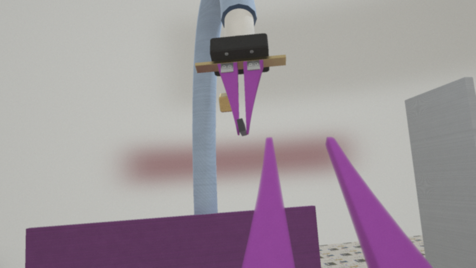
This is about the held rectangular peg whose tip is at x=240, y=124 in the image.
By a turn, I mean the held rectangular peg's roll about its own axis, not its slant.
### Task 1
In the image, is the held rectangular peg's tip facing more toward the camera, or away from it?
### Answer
Toward
